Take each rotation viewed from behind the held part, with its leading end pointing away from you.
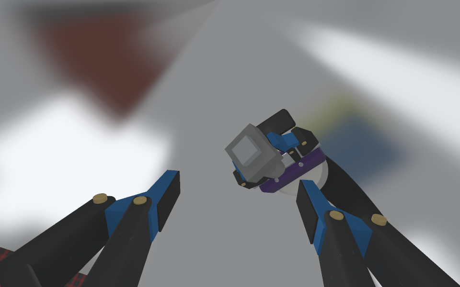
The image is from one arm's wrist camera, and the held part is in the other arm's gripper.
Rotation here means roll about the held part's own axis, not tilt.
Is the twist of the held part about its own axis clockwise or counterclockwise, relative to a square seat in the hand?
clockwise
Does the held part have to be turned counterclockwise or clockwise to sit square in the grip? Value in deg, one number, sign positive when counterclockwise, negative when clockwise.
+9
